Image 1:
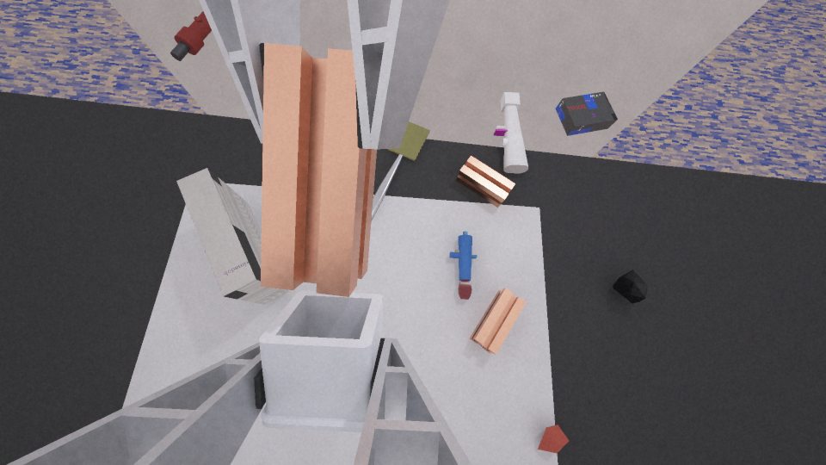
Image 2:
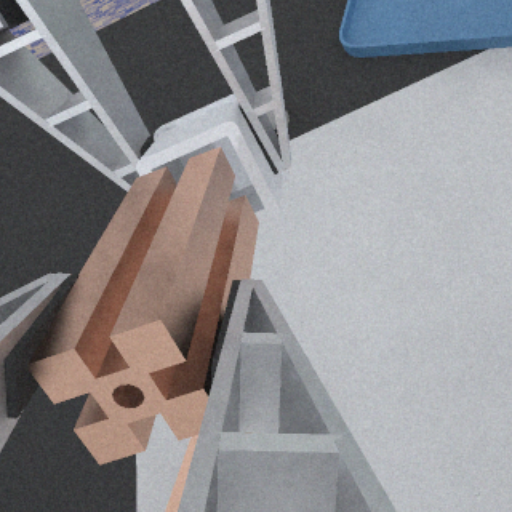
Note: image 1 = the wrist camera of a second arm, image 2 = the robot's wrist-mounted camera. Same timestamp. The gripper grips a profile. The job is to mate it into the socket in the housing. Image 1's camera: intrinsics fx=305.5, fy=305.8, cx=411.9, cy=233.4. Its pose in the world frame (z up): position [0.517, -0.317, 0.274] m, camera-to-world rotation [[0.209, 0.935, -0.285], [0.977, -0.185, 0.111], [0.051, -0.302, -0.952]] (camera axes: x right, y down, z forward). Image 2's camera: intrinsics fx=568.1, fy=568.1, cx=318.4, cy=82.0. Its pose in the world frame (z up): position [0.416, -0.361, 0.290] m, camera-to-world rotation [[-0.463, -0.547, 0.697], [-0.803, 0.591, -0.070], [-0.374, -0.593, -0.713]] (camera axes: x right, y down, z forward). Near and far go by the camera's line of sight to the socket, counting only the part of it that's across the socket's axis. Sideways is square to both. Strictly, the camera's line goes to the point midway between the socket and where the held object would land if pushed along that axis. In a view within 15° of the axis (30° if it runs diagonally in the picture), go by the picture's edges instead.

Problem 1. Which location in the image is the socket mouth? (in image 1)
(329, 314)

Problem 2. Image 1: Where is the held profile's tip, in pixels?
(320, 277)

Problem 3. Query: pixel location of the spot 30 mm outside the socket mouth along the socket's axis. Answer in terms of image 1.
(324, 206)

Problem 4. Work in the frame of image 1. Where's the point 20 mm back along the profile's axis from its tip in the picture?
(324, 198)

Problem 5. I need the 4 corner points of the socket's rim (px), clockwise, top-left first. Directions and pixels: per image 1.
(305, 295), (371, 298), (359, 339), (275, 335)

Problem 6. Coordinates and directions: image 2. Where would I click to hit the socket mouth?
(208, 189)

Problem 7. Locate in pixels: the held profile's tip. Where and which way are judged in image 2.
(198, 200)

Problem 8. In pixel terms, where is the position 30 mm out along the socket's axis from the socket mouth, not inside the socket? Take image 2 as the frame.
(181, 253)

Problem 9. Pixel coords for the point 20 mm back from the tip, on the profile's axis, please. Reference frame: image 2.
(178, 258)

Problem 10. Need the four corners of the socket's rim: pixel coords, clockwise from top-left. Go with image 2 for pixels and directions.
(150, 169), (227, 135), (265, 208), (190, 240)

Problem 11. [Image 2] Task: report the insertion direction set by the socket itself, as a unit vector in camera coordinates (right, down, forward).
[-0.02, -0.22, 0.97]

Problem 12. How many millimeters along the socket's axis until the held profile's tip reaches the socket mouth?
12 mm

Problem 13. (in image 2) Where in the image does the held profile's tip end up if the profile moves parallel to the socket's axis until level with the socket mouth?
(208, 179)

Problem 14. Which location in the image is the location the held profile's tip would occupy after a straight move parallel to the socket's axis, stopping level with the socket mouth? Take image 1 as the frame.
(322, 319)

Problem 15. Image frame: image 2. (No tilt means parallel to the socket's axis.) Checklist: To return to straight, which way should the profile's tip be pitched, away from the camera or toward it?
The tip should be pitched 7° away from the camera.

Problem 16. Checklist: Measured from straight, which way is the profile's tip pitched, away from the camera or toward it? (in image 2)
The tip is pitched 7° toward the camera.

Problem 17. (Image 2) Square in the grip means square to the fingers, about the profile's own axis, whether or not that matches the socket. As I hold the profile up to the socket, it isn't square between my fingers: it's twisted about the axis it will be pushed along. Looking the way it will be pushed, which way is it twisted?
Counterclockwise

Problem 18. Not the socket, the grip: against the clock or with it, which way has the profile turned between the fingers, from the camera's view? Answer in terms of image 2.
against

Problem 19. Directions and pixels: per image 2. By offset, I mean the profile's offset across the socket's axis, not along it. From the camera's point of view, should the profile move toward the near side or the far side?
Toward the far side.

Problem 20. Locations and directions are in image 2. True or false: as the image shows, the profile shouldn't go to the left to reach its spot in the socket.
True

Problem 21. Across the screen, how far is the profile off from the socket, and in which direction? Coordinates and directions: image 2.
1 mm to the left

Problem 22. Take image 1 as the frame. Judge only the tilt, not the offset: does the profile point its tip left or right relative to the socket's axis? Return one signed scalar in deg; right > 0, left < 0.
-5

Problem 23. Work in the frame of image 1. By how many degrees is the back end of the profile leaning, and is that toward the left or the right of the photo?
5°, toward the right.
